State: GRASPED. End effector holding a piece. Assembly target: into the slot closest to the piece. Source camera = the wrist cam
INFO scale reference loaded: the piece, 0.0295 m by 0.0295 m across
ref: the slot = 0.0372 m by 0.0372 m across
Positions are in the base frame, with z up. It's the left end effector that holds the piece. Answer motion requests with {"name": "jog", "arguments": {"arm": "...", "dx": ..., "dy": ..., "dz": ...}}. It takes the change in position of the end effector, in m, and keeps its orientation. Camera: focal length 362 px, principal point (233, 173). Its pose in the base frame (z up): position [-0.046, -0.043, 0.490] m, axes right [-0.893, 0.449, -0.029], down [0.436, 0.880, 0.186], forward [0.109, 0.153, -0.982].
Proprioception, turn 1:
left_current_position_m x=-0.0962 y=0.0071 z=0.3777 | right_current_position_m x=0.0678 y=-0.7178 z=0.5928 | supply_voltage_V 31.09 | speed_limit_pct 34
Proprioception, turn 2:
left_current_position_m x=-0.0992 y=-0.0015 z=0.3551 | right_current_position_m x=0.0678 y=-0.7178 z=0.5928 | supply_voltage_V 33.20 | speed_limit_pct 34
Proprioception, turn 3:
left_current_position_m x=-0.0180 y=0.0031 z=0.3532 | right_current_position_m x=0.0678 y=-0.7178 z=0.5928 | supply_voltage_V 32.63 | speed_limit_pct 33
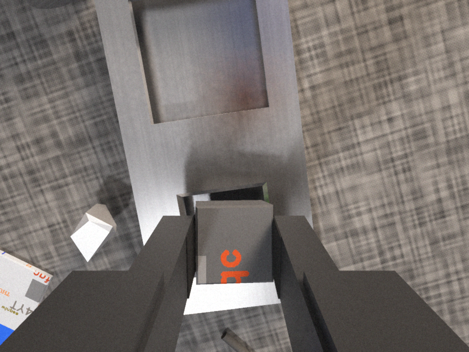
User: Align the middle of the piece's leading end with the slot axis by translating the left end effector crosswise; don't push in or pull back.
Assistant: {"name": "jog", "arguments": {"arm": "left", "dx": 0.0010, "dy": 0.0003, "dz": 0.0000}}
